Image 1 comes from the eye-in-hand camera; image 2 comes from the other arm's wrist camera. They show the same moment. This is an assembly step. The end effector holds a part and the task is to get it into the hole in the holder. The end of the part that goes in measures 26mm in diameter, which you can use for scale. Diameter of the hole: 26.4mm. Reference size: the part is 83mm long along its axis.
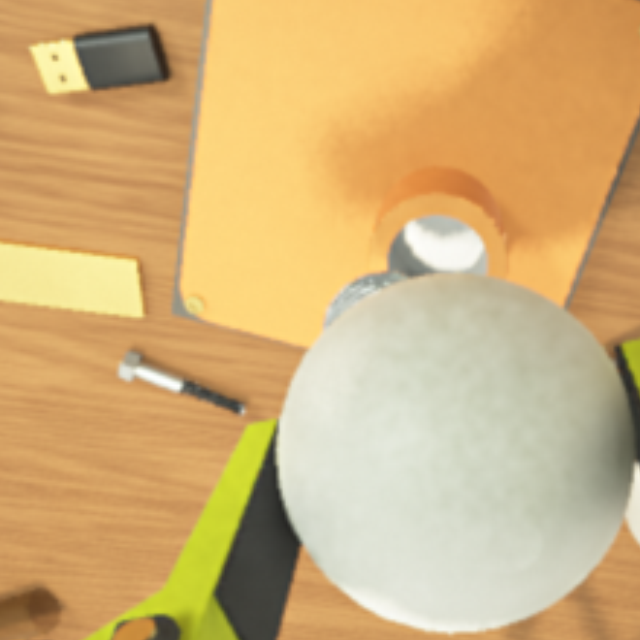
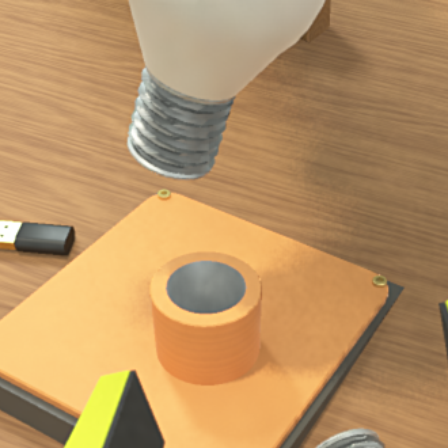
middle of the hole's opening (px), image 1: (436, 265)
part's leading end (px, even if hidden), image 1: (381, 328)
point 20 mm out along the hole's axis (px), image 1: (435, 295)
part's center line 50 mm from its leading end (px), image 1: (443, 430)
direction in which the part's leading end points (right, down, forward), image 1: [-0.25, -0.43, 0.86]
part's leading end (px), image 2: (169, 155)
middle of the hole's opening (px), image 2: (206, 286)
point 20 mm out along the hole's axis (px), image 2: (204, 238)
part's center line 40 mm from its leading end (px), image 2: (206, 20)
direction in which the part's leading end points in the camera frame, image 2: [-0.33, 0.63, 0.70]
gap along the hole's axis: 45 mm
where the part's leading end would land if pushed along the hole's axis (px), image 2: (178, 275)
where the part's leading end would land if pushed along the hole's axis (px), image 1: (395, 255)
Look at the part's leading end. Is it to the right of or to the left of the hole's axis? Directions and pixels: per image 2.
left
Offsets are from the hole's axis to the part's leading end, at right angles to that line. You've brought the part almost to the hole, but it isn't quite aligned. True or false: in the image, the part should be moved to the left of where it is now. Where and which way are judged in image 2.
False
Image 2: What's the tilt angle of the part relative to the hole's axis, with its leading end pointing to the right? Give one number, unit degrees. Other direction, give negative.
-16.7
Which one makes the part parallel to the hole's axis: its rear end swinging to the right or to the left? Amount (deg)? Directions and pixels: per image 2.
left, 16.7 deg
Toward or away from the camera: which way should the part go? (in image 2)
Toward the camera
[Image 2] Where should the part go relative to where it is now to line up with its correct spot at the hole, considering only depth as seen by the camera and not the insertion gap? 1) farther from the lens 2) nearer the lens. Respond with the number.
2
